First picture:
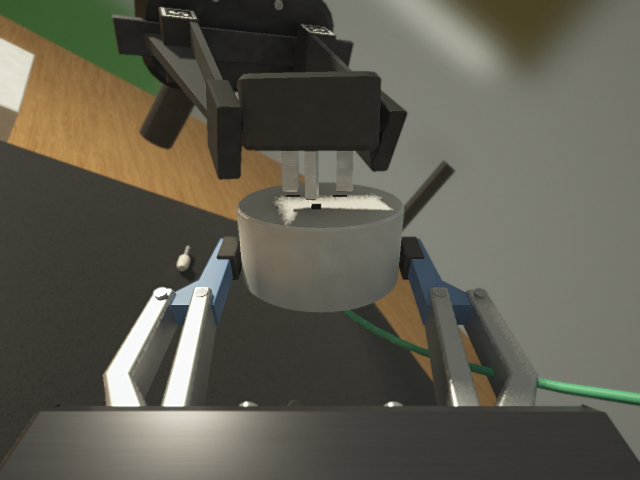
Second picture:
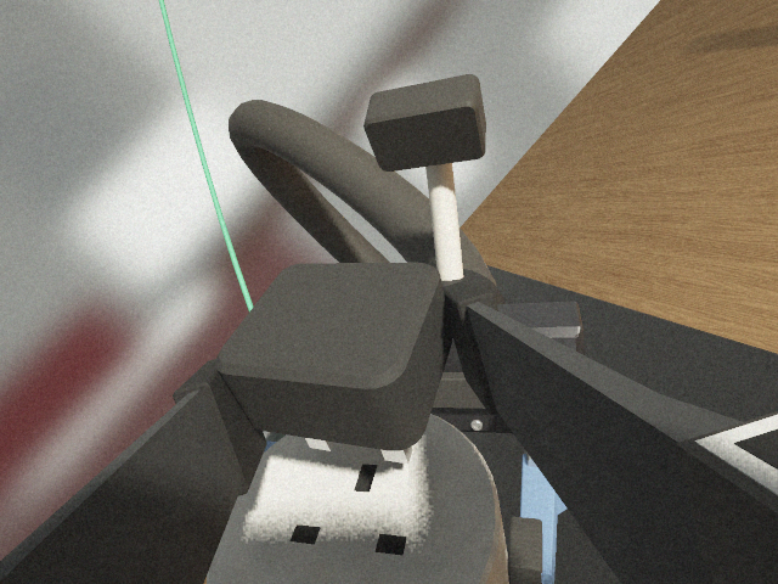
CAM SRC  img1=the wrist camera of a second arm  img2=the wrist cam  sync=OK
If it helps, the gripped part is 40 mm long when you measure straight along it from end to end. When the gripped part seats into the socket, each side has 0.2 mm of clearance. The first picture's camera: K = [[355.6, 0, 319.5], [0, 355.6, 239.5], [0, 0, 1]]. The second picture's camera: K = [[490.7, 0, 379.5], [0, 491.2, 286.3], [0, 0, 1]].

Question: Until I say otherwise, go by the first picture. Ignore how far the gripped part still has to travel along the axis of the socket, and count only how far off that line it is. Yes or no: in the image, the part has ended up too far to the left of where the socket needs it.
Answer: Yes
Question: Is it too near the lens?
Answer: Yes
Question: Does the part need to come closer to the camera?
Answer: No.
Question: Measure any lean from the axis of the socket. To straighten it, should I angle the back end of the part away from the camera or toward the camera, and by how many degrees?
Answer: Toward the camera, 6 degrees
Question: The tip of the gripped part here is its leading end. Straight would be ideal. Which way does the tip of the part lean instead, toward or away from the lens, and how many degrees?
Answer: Toward the lens, 6°
